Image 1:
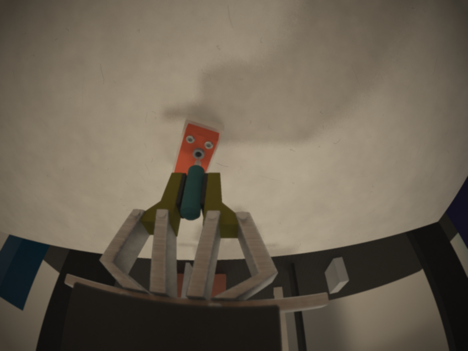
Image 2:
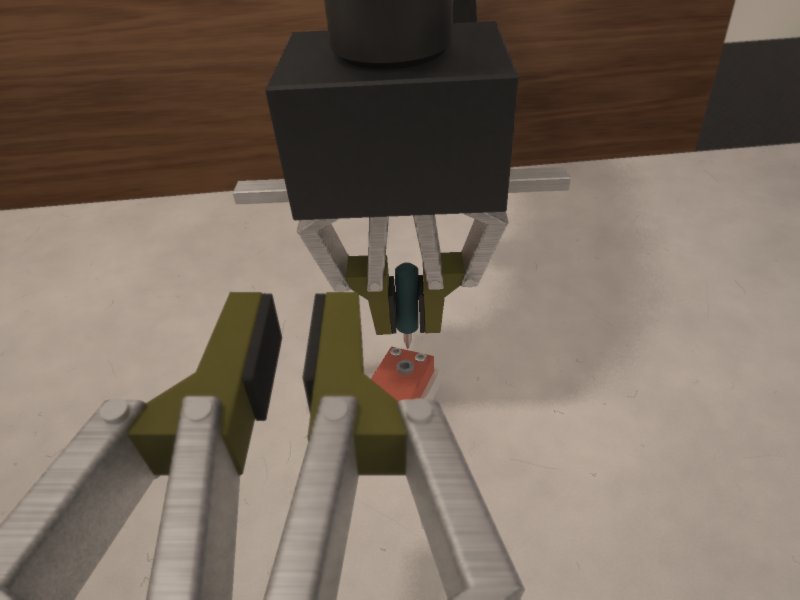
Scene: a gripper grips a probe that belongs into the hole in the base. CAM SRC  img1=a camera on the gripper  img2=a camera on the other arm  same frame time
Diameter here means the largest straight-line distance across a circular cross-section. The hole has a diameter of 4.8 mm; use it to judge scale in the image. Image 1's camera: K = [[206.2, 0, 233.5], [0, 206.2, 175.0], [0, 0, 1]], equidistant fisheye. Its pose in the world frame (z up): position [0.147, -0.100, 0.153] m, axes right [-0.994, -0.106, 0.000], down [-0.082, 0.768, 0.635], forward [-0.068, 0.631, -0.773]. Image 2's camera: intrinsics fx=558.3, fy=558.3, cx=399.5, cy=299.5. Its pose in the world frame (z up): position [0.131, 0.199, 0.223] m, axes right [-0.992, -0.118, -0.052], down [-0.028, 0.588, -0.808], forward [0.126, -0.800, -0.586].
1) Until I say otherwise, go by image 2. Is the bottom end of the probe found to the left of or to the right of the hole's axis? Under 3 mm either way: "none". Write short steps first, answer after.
Leading end at (407, 348), hole at (405, 364)
Gap along the axis ≈ 8.2 mm
Pushed straight in, it lands at (408, 360)
Its miss has a component of 3.6 px right
Scale that way ≈ 1.92 px/mm
Offset = 3.6 / 1.92 = 1.9 mm
So: none
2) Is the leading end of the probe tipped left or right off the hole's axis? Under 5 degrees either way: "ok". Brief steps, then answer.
Leading end at (407, 348)
50 mm back along its center line: (406, 269)
If it were straight, that would be at (403, 267)
The difference has a component of 3.4 px right
At about 2.17 px/mm, that's 3.4 / 2.17 = 1.6 mm
Its tail end leans asin(1.6 / 50) = 2° that way, so its leading end points left
So: ok
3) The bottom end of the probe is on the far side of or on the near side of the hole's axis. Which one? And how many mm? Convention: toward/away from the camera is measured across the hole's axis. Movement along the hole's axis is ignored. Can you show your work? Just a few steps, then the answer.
Image 2: leading end at (407, 348), hole at (405, 364)
Image 1: leading end at (198, 157), hole at (198, 154)
Let g be the gap along the axis, d the offset away from image 2's camera, and s the offset to the right in image 2
s ≈ 1.9 mm
In image 2 it looks 8.2 mm out along the axis: 0.74 g + 0.68 d = 8.2
In image 1 it looks 1.8 mm out along the axis: 0.57 g - 0.77 d - 0.28 s = 1.8
Solving: g = 8.3 mm, d = 3.1 mm
So: far side, 3.1 mm
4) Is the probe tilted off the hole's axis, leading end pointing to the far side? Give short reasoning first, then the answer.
If it were straight, the probe would be seen about 49° from end-on
It's seen about 47° from end-on
Its tail end leans 49 - 47 = 2° to the near side, so its leading end points to the far side
So: yes
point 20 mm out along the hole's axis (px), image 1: (194, 171)
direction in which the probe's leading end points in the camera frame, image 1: [-0.03, -0.67, 0.74]
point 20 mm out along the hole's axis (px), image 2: (403, 335)
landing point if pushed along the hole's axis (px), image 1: (200, 151)
